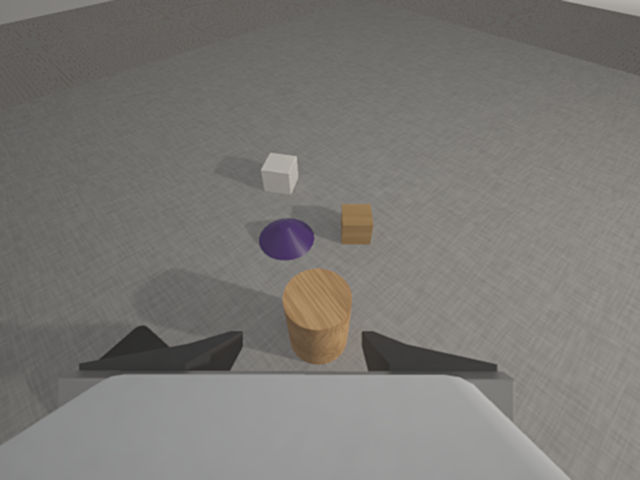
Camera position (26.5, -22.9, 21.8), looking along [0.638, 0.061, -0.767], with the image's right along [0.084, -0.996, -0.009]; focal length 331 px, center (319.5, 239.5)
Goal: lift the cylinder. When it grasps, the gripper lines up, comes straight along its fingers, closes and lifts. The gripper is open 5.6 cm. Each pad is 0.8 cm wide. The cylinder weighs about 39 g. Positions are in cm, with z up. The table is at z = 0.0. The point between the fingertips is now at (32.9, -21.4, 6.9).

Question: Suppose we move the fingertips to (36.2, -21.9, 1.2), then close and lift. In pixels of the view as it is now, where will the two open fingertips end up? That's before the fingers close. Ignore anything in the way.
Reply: (277, 326) and (361, 326)

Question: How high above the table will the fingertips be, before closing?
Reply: 1.2 cm

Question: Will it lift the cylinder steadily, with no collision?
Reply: Yes.
